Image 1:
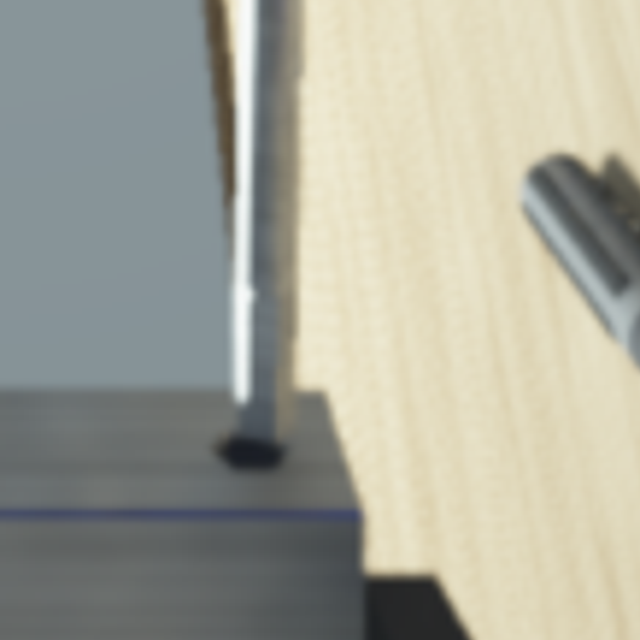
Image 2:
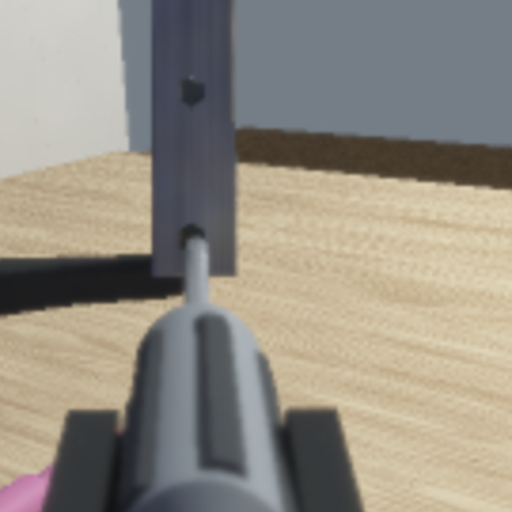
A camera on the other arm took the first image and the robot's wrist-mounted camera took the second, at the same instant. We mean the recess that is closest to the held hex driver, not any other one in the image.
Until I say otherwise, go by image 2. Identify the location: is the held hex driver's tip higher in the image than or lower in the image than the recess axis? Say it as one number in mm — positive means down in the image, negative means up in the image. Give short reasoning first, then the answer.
Tip at (195, 247), recess at (191, 239)
Gap along the axis ≈ 1.0 mm
Pushed straight in, it lands at (195, 245)
Its miss has a component of 6.8 px down in the image
Scale that way ≈ 6.18 px/mm
Offset = 6.8 / 6.18 = 1.1 mm
Answer: 1.1
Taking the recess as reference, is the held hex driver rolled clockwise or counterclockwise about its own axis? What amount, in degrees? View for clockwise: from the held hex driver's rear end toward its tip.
Can't tell exactly from this view: probably between 29 deg clockwise and 10 deg counterclockwise. I'd look again from closer, or from another side.
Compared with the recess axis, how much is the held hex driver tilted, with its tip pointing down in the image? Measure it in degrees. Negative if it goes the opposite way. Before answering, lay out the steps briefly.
Tip at (195, 247)
50 mm back along its center line: (198, 331)
If it were straight, that would be at (194, 333)
The difference has a component of 1.9 px up in the image
At about 8.1 px/mm, that's 1.9 / 8.1 = 0.2 mm
Its rear end leans asin(0.2 / 50) = 0° that way
Answer: 0
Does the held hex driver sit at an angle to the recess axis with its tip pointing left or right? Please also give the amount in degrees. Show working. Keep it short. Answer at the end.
Tip at (195, 247)
50 mm back along its center line: (198, 331)
If it were straight, that would be at (194, 333)
The difference has a component of 3.7 px right
At about 7.71 px/mm, that's 3.7 / 7.71 = 0.5 mm
Its rear end leans asin(0.5 / 50) = 1° that way, so its tip points left
Answer: Left, 1 deg
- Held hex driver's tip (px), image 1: (266, 429)
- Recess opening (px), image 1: (249, 449)
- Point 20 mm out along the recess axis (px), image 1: (256, 149)
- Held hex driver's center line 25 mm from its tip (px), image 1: (272, 51)
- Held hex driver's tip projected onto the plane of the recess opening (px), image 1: (265, 443)
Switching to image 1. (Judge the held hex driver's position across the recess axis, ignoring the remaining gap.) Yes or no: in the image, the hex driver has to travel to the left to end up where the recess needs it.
Yes
